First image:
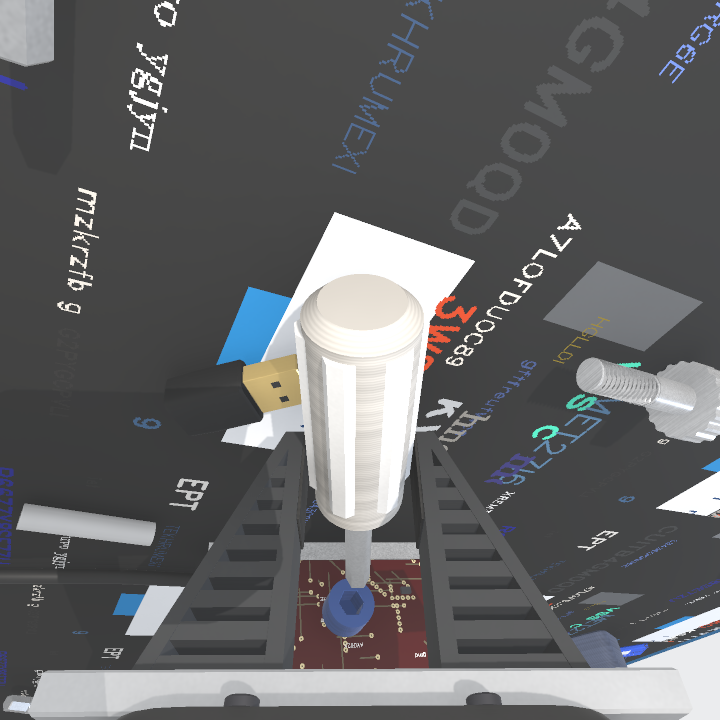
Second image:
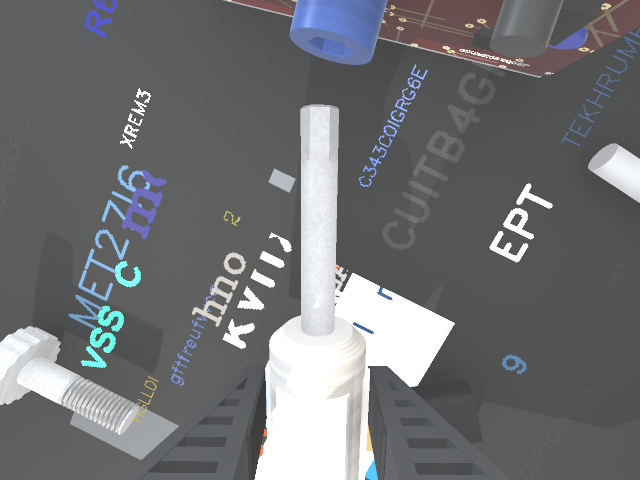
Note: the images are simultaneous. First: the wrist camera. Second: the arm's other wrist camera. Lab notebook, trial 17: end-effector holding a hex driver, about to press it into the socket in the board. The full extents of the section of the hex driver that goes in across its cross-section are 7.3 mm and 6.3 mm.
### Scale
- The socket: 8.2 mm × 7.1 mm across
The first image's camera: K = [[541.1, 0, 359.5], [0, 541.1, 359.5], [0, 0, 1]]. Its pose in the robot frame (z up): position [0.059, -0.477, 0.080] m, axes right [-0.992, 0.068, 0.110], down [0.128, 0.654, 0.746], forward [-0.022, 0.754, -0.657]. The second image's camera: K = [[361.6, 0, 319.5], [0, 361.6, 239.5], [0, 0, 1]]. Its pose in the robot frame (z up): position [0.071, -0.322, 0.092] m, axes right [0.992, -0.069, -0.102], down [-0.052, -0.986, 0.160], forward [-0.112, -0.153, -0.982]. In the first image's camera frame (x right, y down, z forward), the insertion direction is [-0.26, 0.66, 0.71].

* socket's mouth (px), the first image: (351, 602)
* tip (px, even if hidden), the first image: (357, 578)
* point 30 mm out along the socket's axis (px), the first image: (378, 564)
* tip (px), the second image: (319, 106)
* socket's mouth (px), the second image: (330, 47)
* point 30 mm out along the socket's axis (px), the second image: (289, 213)
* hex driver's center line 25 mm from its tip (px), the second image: (318, 234)
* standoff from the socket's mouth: 9.3 mm
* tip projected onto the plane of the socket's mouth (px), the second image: (332, 55)
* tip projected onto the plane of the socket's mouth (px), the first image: (350, 589)

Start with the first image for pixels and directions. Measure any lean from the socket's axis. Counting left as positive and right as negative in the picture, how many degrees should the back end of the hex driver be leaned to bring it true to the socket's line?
-14°

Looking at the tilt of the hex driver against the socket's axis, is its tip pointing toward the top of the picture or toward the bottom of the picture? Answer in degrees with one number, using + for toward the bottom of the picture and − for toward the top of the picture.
3

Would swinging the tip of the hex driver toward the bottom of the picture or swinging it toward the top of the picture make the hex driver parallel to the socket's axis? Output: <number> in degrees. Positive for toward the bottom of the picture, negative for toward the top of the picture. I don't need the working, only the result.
-3

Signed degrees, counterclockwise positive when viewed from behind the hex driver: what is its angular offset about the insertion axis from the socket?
-7

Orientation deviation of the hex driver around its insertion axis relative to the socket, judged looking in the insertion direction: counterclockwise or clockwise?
clockwise

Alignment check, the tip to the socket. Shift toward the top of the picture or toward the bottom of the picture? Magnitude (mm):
4.0 mm down

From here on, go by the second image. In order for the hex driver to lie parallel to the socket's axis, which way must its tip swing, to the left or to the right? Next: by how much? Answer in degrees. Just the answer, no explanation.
14 degrees right

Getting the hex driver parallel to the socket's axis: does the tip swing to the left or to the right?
right

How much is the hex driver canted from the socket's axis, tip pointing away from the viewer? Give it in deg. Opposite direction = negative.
-2
